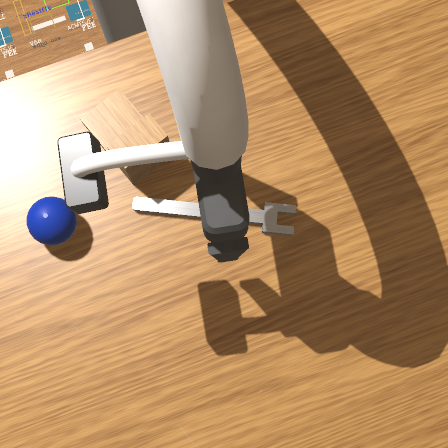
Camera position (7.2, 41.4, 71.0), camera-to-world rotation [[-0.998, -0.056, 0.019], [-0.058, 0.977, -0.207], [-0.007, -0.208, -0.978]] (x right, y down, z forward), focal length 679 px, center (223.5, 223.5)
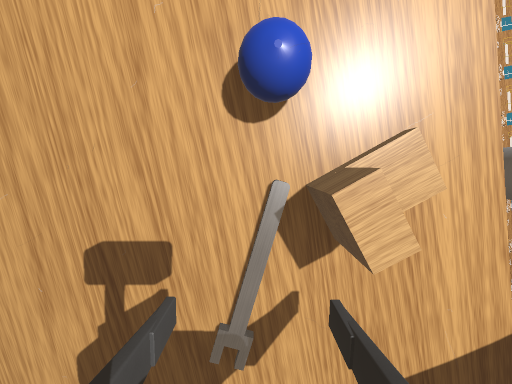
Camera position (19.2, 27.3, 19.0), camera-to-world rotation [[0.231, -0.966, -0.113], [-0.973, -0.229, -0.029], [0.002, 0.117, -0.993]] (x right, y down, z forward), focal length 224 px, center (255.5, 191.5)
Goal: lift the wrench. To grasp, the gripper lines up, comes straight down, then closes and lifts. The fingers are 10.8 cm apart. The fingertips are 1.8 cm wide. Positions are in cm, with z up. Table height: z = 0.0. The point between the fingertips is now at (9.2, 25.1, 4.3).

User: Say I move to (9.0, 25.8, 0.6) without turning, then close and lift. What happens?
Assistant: It's held firmly, and lifts cleanly.
